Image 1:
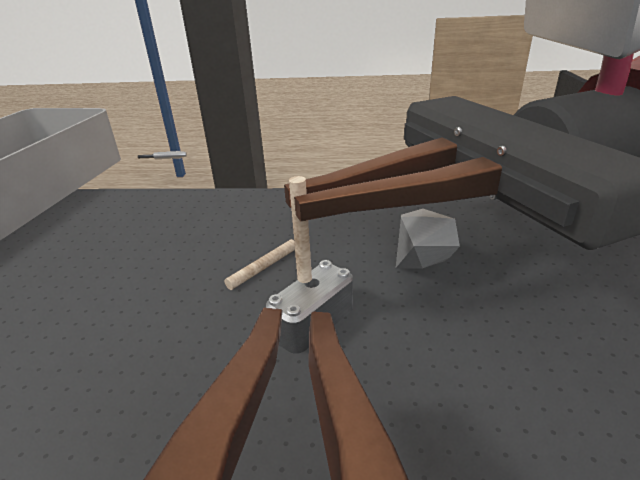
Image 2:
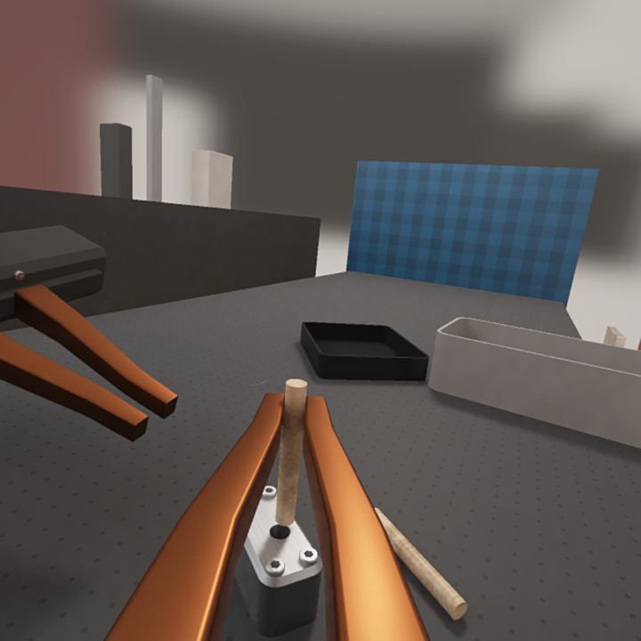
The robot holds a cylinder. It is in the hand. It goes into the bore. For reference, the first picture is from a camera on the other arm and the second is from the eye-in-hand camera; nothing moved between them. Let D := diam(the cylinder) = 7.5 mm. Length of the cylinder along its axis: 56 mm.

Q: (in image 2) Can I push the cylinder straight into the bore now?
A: No. Shift the cylinder 1 mm left and 3 mm to the near side. Then guide it straight in.
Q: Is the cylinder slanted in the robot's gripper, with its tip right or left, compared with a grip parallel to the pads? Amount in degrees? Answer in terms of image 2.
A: 0°
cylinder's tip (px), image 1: (304, 278)
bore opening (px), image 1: (311, 282)
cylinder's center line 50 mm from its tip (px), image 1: (298, 192)
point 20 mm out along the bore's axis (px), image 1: (309, 251)
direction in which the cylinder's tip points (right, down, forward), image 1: [0.04, 0.85, 0.53]
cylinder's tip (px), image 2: (284, 519)
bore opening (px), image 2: (279, 531)
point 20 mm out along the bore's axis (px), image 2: (283, 485)
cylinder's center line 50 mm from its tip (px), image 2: (295, 399)
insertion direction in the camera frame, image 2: [-0.09, 0.97, 0.24]
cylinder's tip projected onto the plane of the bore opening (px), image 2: (284, 525)
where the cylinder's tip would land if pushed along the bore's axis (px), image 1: (305, 283)
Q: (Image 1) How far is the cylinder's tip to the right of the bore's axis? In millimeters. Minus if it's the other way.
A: -4
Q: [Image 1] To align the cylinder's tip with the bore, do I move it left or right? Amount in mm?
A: right, 4 mm
